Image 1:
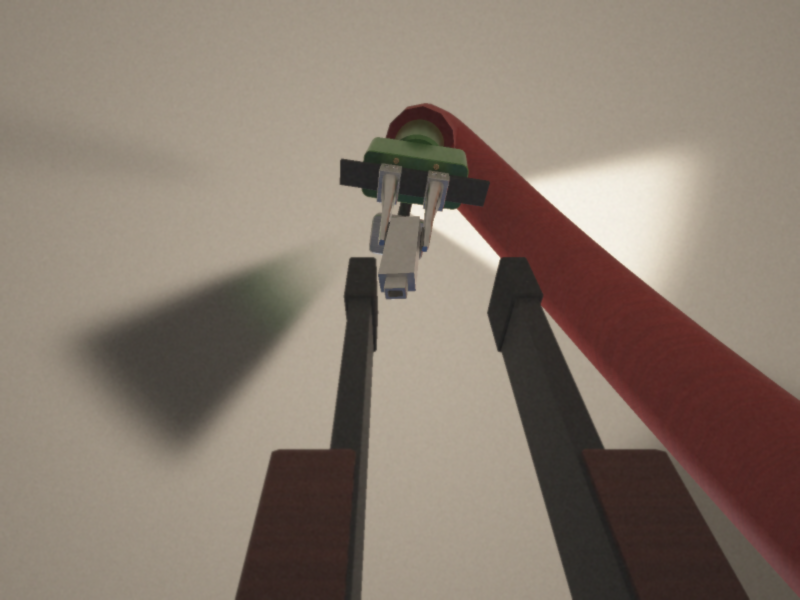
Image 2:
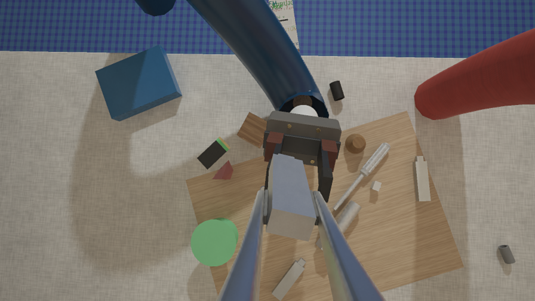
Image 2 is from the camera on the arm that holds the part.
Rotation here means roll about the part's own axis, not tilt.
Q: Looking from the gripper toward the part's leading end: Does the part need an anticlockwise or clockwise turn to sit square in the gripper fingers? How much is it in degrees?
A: 13.4 deg anticlockwise
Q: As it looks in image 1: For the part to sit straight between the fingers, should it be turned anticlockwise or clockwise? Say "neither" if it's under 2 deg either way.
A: Clockwise
